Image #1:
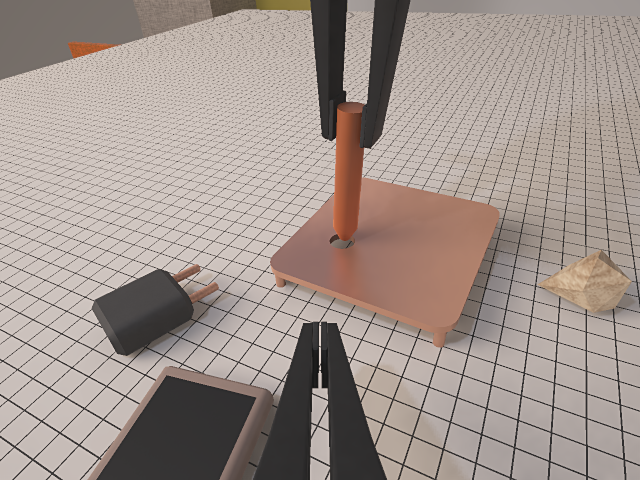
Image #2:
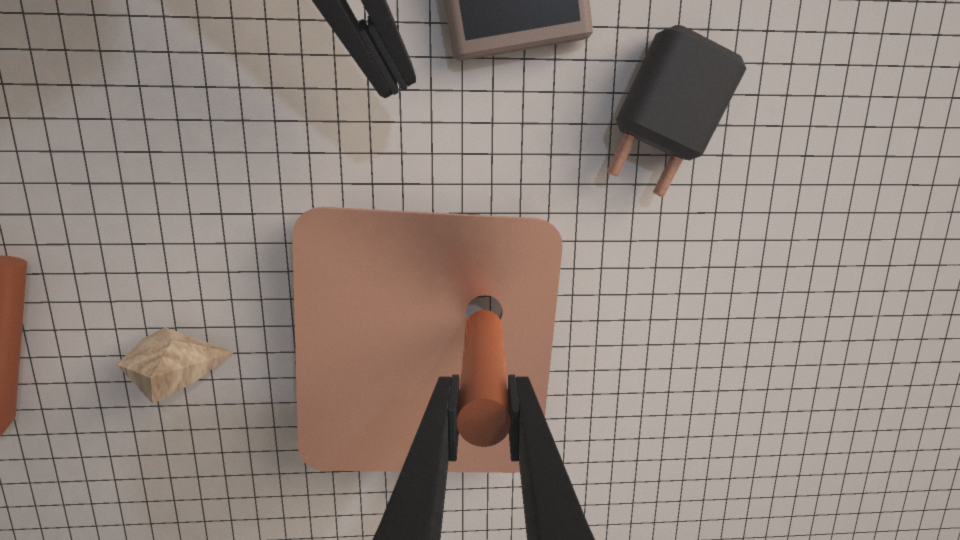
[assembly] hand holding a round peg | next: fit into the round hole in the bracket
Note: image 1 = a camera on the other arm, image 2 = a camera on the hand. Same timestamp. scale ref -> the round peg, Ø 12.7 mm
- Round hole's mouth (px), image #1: (342, 240)
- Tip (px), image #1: (344, 237)
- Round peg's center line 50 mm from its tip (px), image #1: (349, 151)
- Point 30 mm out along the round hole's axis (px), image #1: (340, 191)
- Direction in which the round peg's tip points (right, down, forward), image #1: [-0.01, 0.78, 0.63]
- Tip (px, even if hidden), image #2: (483, 319)
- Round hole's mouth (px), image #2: (484, 312)
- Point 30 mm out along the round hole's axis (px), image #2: (491, 345)
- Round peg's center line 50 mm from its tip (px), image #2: (483, 383)
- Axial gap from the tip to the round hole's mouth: 0.3 mm
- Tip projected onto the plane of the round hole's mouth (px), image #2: (483, 319)
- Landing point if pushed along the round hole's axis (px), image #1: (344, 238)
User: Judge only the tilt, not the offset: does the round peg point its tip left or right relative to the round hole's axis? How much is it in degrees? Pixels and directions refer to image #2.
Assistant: Right, 4°
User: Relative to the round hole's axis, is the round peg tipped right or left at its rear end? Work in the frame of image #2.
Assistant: Left
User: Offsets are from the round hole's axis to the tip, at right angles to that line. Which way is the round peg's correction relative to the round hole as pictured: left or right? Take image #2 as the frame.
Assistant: Right
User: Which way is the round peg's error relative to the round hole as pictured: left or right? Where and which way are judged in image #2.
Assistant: Left
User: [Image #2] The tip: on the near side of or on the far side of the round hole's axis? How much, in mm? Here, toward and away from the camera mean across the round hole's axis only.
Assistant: Far side, 2.5 mm
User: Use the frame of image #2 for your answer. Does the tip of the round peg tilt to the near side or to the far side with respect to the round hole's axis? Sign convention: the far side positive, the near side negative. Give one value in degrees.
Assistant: 1
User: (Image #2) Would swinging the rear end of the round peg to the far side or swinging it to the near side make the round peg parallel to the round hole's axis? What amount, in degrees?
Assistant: Far side, 1°
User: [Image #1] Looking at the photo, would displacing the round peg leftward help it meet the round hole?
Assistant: Yes
